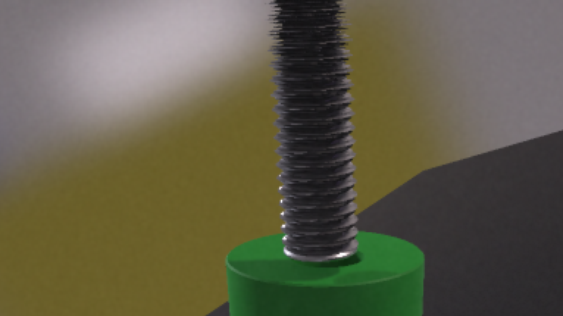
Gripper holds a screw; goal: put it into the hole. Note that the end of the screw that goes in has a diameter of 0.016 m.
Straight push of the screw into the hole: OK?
Not yet. Shift the screw 1 mm right and 9 mm away from the camera. Then push it straight in.
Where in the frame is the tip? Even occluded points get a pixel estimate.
(320, 251)
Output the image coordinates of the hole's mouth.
(327, 256)
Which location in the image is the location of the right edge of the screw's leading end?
(355, 250)
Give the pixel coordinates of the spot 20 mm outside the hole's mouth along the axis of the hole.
(326, 163)
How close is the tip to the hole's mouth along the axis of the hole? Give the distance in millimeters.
4 mm
